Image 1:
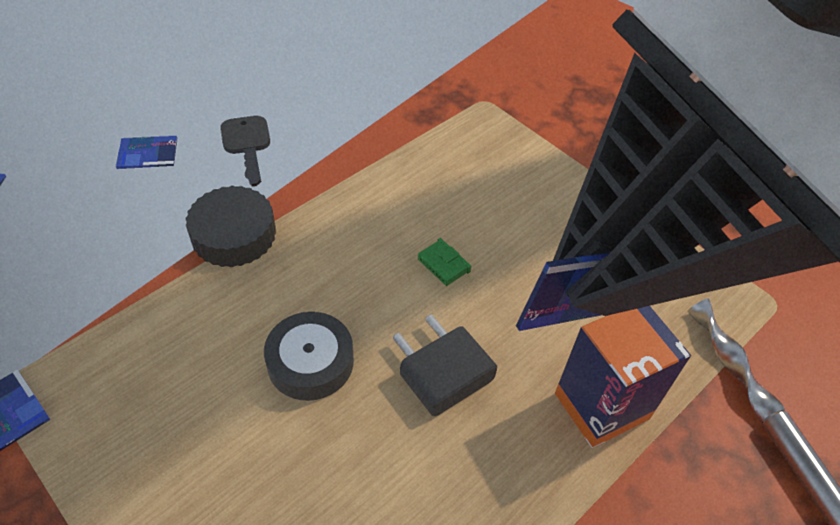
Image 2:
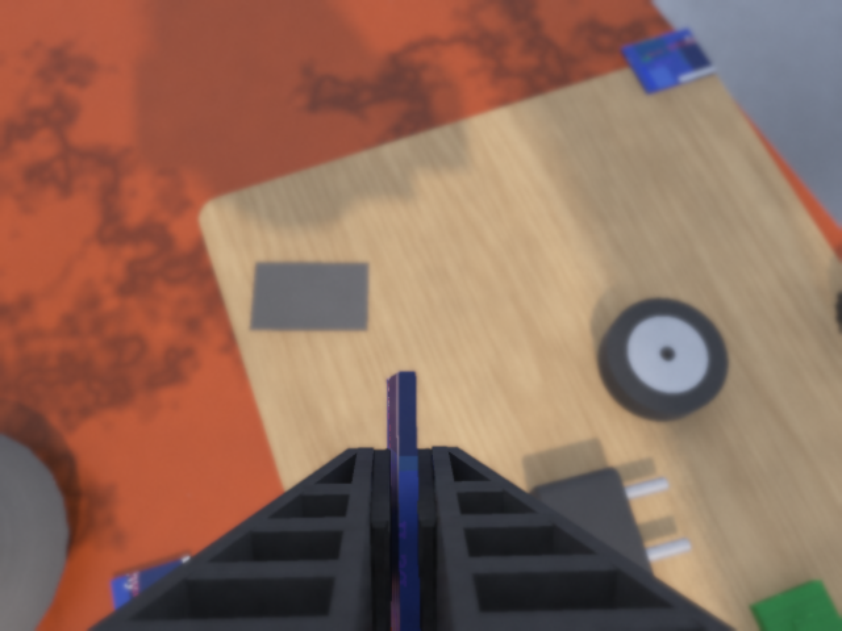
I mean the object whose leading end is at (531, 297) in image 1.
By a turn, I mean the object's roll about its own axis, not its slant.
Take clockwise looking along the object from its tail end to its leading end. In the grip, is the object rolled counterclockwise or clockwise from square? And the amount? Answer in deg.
Clockwise, 4.2 degrees

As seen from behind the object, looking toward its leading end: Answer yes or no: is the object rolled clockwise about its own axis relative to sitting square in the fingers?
Yes

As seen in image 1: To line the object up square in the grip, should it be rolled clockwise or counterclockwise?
Clockwise
